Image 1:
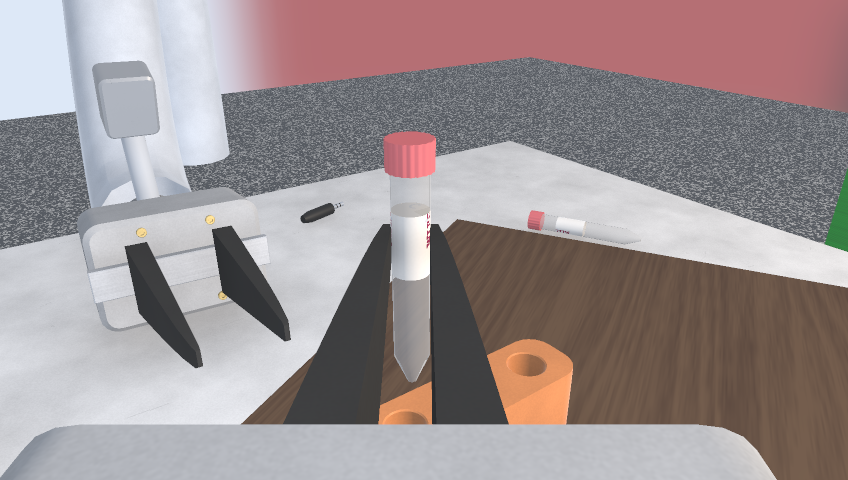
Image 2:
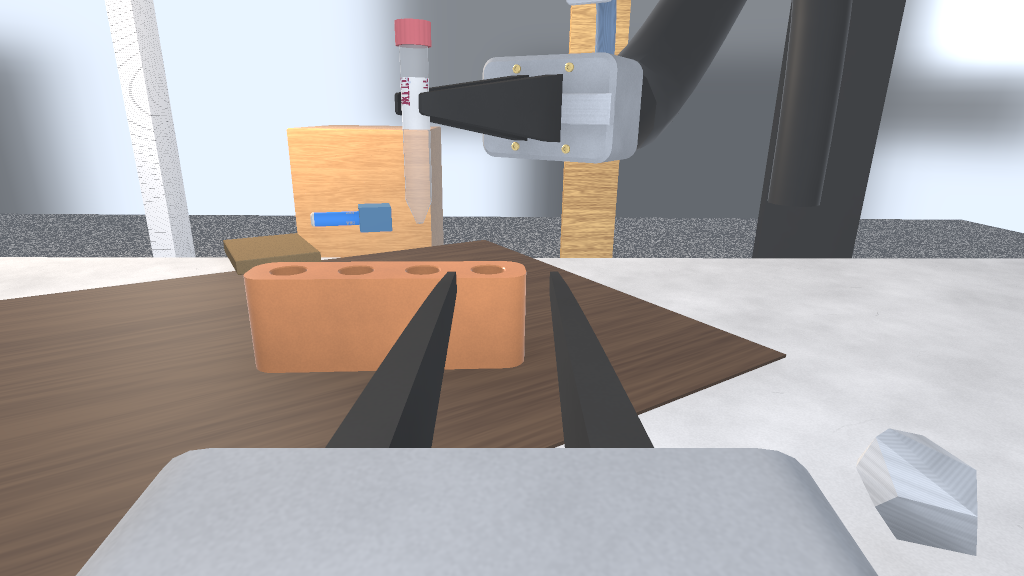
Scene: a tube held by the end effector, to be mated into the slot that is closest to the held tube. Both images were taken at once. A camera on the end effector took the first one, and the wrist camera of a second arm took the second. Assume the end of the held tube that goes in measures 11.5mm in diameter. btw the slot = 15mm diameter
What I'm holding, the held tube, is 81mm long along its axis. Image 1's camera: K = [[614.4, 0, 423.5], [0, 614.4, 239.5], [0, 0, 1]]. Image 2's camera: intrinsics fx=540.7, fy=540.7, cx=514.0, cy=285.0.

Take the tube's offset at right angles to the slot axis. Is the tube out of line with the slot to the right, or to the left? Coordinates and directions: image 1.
right
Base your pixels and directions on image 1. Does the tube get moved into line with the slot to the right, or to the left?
left
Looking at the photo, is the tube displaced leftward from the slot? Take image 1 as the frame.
No
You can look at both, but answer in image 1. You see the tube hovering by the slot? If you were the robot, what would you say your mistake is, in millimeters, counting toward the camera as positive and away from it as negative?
+1.9 mm
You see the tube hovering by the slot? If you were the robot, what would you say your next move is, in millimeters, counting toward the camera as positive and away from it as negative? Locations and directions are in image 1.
-1.9 mm
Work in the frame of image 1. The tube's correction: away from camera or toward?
Away from the camera.
